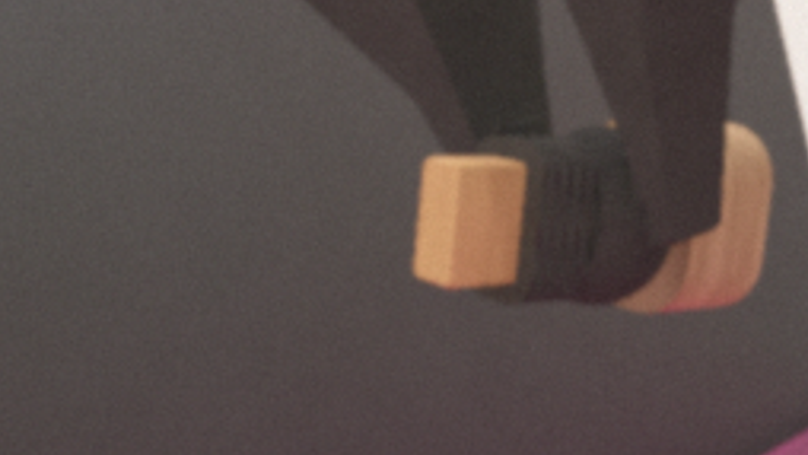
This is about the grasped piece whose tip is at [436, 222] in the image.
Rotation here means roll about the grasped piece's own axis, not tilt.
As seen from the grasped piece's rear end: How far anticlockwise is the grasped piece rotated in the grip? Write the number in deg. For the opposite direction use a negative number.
16.9
